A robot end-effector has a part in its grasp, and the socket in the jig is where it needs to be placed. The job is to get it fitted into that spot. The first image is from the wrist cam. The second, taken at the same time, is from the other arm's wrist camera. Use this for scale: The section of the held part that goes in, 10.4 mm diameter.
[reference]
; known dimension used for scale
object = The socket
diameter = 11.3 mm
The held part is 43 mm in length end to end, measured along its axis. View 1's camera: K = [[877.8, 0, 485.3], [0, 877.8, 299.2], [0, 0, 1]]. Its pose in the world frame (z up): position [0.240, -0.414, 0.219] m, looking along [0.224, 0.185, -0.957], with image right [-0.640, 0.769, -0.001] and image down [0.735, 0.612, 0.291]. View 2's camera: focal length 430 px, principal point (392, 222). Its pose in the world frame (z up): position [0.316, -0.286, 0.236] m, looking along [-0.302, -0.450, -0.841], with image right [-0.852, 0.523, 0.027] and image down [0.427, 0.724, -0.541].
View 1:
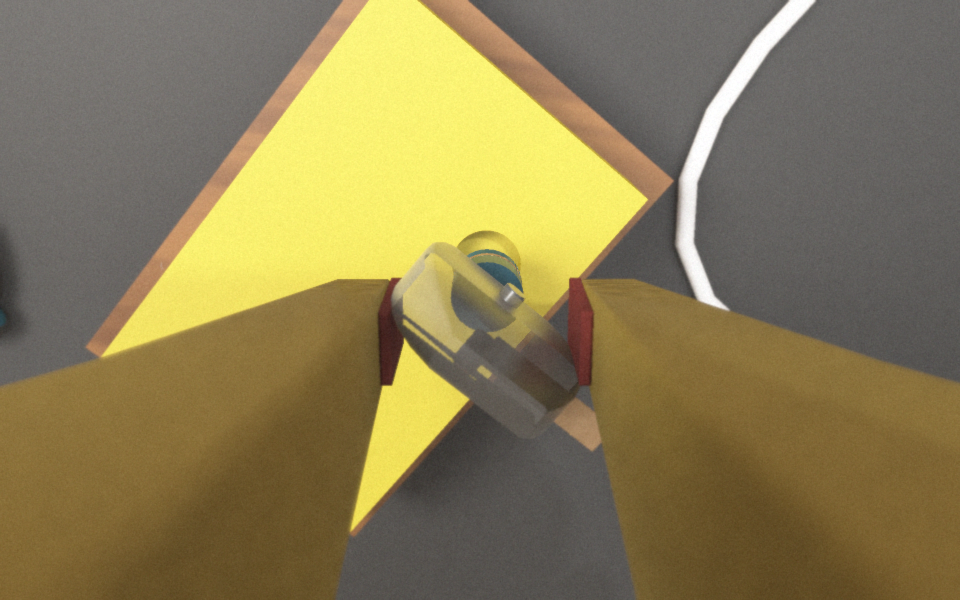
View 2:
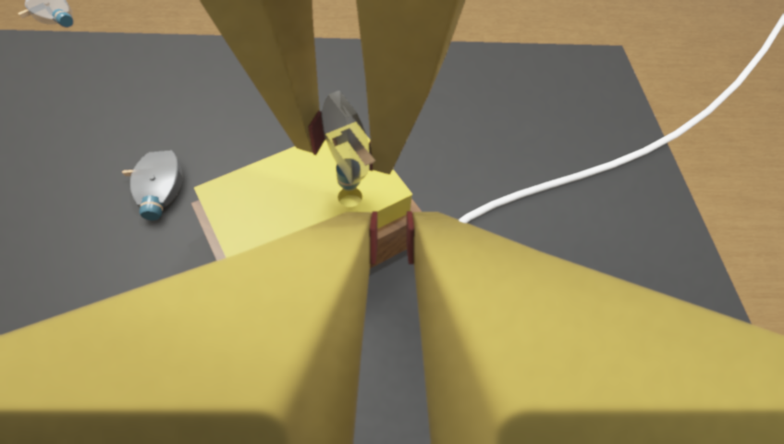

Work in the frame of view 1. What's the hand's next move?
It's lined up and straight, so slide it straight in.
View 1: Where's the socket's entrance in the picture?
(486, 264)
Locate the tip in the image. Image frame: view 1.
(487, 280)
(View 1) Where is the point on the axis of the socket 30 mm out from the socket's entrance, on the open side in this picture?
(486, 321)
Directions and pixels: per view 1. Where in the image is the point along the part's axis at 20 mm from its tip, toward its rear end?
(487, 320)
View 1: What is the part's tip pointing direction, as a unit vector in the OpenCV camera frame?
[0.00, -0.28, 0.96]
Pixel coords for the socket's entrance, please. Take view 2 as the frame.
(350, 196)
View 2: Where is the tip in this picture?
(349, 182)
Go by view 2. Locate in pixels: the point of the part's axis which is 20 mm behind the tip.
(346, 150)
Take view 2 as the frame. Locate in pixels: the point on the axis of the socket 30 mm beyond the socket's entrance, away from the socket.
(345, 151)
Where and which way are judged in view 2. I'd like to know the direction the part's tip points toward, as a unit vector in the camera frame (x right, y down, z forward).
[-0.03, 0.55, 0.84]
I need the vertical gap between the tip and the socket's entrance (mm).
10
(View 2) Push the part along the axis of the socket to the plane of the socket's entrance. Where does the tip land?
(350, 196)
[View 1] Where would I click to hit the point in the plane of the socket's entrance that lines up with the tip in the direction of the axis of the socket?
(487, 263)
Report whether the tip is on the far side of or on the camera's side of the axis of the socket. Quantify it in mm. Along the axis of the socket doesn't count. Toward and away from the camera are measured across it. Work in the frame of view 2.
0 mm
